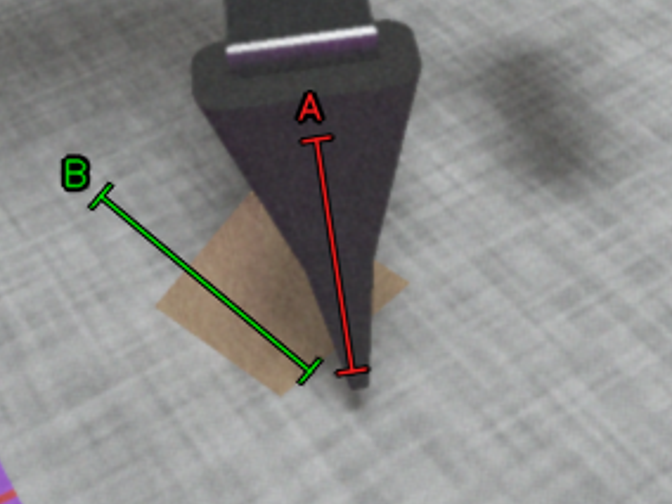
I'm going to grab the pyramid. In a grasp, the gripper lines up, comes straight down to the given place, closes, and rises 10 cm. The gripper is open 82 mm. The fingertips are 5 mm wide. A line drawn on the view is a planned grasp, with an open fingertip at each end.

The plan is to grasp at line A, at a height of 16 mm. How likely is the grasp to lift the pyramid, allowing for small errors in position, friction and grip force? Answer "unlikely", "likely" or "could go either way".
unlikely
